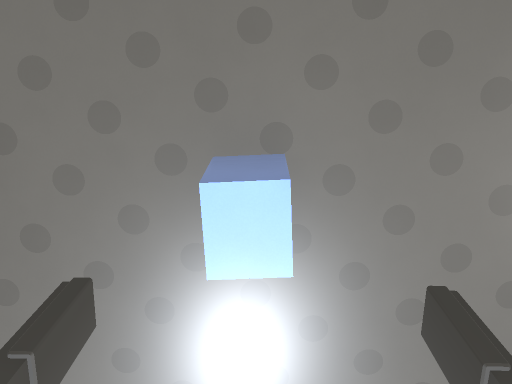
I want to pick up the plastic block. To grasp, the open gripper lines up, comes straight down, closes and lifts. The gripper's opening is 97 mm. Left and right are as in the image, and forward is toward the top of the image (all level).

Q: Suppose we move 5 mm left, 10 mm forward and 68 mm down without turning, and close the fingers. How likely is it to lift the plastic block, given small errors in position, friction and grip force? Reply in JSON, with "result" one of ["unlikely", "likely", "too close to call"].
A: {"result": "too close to call"}
